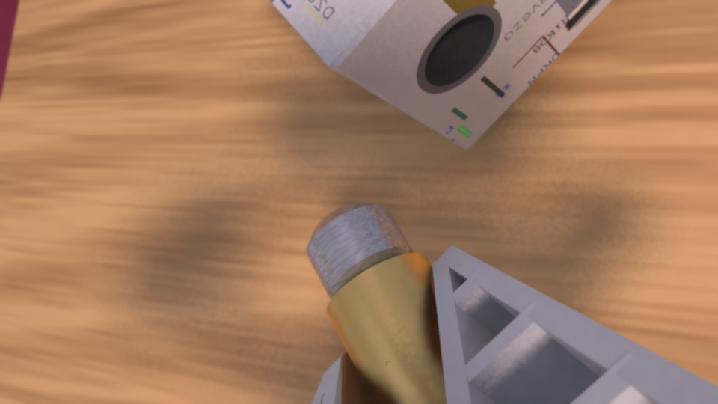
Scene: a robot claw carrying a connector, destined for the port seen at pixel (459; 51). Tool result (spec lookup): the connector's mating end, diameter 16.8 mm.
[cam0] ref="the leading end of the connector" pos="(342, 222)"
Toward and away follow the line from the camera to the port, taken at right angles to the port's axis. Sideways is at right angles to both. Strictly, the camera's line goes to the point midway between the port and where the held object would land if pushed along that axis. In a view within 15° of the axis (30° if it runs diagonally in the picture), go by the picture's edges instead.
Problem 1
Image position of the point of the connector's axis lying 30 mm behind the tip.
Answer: (422, 366)
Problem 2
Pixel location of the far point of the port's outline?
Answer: (471, 70)
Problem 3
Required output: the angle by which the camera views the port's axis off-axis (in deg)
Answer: 59 degrees
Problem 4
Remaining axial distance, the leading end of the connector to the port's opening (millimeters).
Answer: 17.8 mm
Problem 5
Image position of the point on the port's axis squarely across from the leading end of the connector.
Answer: (517, 106)
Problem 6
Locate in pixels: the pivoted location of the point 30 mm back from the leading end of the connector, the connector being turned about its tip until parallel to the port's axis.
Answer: (441, 350)
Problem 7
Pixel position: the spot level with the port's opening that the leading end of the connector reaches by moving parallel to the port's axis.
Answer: (291, 158)
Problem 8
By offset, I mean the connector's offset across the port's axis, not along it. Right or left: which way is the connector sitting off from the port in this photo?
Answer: left
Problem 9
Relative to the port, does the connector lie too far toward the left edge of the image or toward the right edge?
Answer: It lies too far toward the left edge.
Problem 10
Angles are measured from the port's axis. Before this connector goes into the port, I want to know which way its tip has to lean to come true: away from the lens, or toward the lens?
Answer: Away from the lens
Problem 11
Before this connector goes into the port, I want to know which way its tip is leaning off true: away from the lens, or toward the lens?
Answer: Toward the lens
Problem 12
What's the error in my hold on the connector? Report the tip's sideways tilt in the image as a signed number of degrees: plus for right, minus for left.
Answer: 8°
